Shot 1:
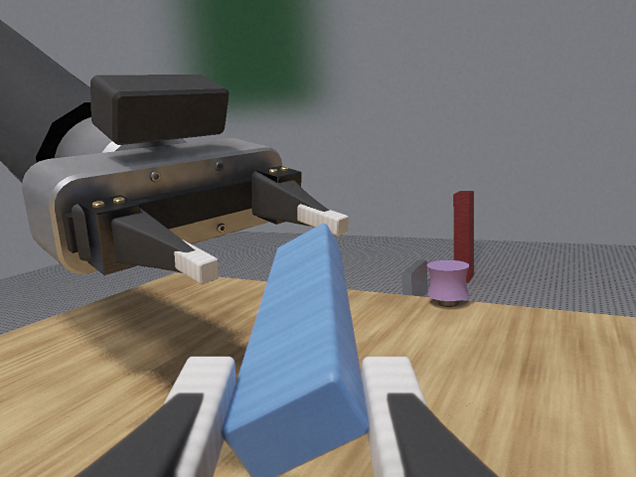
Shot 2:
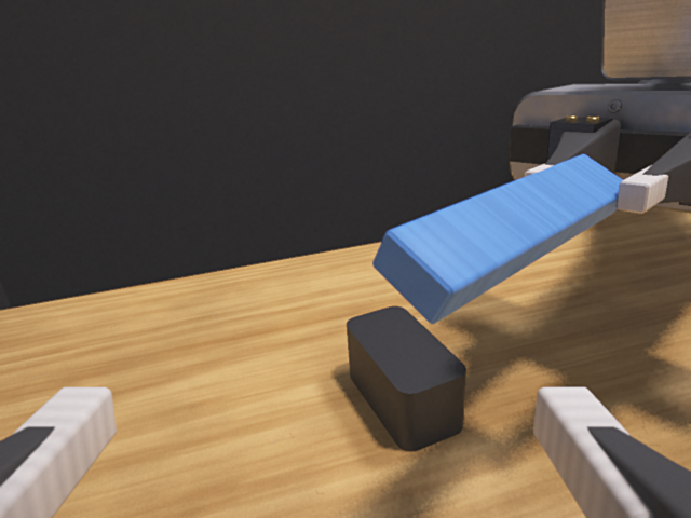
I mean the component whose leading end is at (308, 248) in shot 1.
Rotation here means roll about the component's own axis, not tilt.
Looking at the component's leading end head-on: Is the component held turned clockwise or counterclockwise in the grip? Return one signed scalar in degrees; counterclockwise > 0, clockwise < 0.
-29
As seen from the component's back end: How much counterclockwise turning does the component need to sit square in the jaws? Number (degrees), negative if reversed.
-29
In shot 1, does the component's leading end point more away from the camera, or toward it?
Away
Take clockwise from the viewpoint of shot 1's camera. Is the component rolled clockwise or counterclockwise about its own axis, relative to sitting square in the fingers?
Counterclockwise
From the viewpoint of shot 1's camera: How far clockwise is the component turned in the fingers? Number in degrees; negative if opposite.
-29
